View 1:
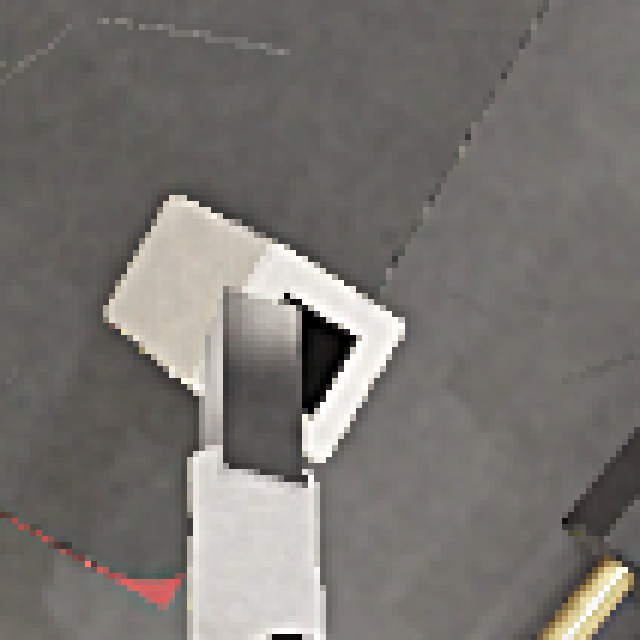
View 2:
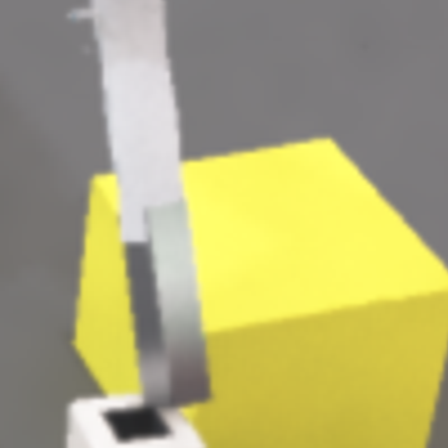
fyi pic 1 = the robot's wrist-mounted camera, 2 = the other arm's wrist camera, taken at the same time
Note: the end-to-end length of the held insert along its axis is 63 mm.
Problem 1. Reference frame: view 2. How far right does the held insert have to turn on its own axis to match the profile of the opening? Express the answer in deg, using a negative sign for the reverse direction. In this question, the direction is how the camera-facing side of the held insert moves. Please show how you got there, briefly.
Across its tip, its midline runs from [157, 408] to [197, 398]
Matched to the opening, that would run from [154, 407] to [201, 399]
So it's rolled about 18° right
=> -18
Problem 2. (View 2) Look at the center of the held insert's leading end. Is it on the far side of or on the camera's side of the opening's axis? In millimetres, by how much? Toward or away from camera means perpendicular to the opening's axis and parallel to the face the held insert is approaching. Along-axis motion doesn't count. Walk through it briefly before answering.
View 2: tip at [177, 403], opening at [136, 423]
View 1: tip at [249, 328], opening at [299, 355]
Let g be the gap along the axis, d the offset away from view 2's camera, and s the offset to the right in view 2
s ≈ 3.5 mm
In view 2 it looks 2.1 mm out along the axis: 0.82 g + 0.57 d - 0.01 s = 2.1
In view 1 it looks 0.2 mm across the axis (down is positive): 0.92 d - 0.38 s = 0.2
Solving: g = 1.4 mm, d = 1.7 mm
=> Far side, 1.7 mm
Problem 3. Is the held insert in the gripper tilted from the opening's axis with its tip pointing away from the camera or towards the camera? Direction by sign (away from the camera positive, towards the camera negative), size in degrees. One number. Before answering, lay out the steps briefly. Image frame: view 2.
If it were straight, the held insert would be seen about 56° from end-on
It's seen about 79° from end-on
Its back end leans 79 - 56 = 23° away from the camera, so its tip points towards the camera
=> -23
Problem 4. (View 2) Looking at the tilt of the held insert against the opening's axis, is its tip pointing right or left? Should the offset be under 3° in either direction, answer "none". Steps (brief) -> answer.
Tip at [177, 403]
30 mm back along its center line: [136, 76]
If it were straight, that would be at [205, 110]
The difference has a component of 72.3 px left
At about 11.62 px/mm, that's 72.3 / 11.62 = 6.2 mm
Its back end leans asin(6.2 / 30) = 12° that way, so its tip points right
=> Right
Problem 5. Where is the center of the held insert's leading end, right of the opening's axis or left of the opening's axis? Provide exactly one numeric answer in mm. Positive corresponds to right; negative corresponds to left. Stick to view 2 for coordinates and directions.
3.5
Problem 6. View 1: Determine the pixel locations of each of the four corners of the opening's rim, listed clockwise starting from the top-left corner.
[285, 295], [357, 339], [312, 415], [240, 372]
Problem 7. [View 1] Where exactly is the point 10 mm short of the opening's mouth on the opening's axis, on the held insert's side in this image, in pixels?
[341, 382]
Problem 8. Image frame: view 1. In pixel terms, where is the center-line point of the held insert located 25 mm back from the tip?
[255, 584]
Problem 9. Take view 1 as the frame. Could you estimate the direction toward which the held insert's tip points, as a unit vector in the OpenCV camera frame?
[-0.01, -0.66, 0.75]
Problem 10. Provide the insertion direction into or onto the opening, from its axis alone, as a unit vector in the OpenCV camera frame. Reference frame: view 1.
[-0.21, -0.31, 0.93]
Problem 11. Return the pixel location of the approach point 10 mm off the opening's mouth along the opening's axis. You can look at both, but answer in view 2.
[144, 330]
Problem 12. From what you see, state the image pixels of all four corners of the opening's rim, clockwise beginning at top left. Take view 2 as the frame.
[100, 411], [153, 404], [173, 435], [119, 442]
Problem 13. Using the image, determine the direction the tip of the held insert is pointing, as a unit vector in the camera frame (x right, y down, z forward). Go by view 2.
[0.14, 0.99, 0.09]
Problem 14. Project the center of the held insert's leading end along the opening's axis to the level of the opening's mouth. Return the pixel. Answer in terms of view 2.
[176, 417]
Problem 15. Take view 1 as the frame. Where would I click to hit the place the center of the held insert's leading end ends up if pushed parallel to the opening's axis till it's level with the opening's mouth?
[243, 324]
